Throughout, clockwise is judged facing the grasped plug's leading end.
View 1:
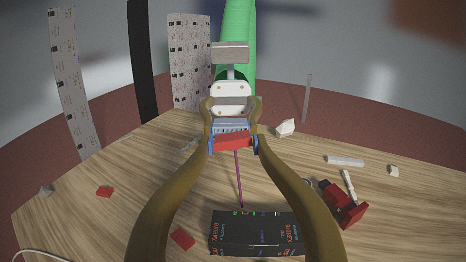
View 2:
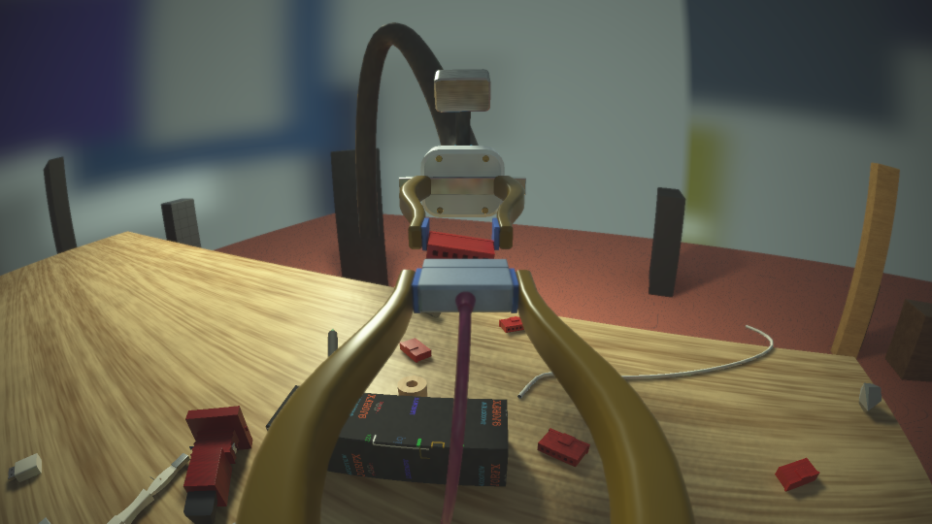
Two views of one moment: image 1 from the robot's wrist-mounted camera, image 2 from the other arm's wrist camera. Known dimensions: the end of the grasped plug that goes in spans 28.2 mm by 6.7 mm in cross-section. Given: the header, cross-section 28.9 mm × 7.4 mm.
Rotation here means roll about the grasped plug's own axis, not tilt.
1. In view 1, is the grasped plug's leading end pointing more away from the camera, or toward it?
away
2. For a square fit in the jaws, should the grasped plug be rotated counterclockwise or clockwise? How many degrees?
counterclockwise, 9 deg
